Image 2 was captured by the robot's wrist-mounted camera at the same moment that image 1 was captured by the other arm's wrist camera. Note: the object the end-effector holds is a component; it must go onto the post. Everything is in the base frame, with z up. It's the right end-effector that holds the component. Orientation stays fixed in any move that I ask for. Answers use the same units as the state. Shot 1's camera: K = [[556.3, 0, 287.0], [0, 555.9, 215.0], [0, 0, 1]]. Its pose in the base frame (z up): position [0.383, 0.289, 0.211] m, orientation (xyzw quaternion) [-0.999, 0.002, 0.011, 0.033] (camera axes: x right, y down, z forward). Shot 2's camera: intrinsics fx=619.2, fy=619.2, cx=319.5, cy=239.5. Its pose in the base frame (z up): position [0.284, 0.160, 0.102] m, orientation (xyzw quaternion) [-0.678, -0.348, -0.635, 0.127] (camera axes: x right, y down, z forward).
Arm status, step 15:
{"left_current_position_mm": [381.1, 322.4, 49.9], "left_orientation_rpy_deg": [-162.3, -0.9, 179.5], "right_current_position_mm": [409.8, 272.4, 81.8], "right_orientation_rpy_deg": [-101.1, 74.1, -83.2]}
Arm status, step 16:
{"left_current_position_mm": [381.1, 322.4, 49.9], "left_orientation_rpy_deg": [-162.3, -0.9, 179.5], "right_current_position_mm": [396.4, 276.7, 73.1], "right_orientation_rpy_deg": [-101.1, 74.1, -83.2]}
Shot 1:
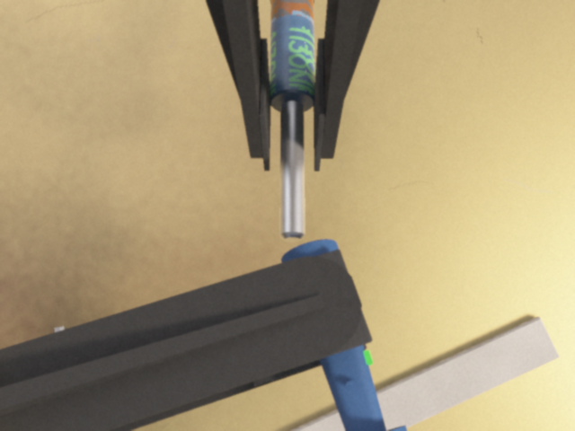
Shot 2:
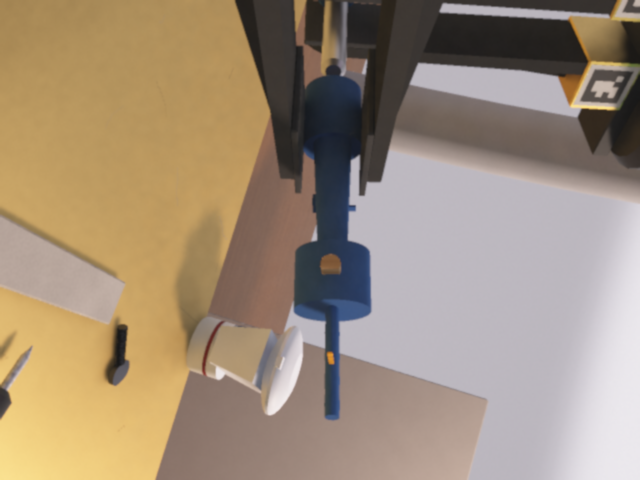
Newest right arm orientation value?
[-101.1, 74.1, -83.2]
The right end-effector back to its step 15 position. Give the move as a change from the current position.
[13.4, -4.3, 8.7]
